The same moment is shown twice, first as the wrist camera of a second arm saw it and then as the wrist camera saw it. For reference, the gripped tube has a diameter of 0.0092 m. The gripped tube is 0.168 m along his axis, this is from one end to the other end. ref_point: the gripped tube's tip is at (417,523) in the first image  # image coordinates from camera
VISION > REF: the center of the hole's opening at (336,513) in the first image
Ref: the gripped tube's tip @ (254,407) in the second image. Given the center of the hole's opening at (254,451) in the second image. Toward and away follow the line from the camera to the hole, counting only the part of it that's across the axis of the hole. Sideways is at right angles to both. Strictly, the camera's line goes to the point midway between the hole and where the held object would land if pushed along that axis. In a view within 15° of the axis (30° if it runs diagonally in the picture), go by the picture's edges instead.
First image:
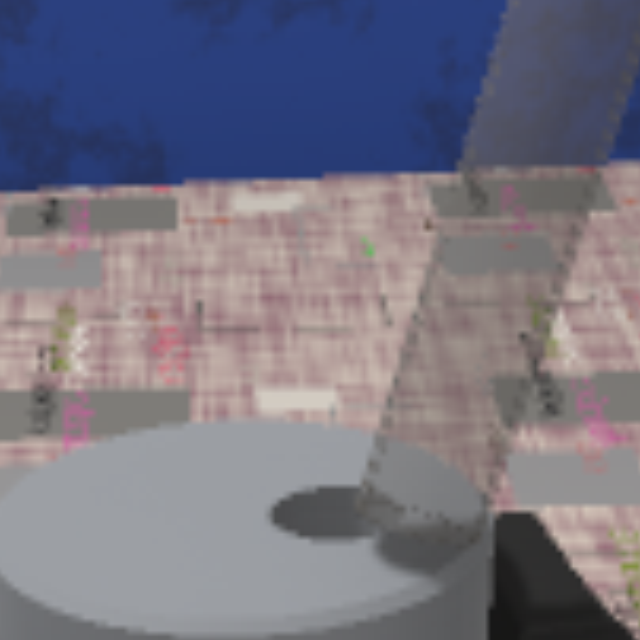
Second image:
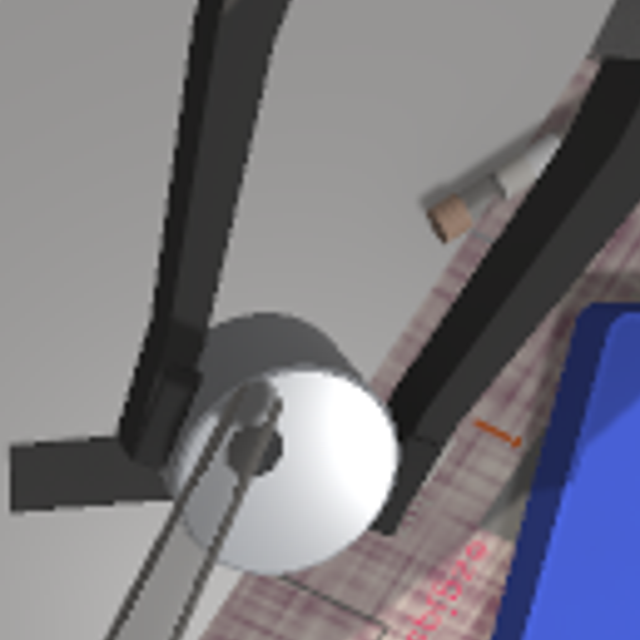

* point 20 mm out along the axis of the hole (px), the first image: (342,255)
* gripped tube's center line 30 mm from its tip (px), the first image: (552,98)
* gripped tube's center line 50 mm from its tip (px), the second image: (205,509)
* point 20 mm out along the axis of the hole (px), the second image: (276,489)
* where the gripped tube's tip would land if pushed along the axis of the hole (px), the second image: (252,403)
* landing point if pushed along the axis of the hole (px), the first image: (416,549)
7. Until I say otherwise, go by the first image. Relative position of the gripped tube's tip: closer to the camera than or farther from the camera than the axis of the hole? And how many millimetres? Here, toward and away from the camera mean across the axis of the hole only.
closer, 6 mm
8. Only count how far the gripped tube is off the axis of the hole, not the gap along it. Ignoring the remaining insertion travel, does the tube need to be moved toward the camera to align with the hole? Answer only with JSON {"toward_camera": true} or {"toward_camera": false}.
{"toward_camera": false}
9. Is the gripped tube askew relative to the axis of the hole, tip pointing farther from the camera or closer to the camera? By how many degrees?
closer, 11°
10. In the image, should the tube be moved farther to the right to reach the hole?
No
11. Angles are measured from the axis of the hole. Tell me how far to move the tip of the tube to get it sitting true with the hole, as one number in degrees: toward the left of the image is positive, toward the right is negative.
-15°
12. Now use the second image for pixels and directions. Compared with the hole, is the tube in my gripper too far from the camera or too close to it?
It's too close to the camera.
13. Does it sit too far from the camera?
No.
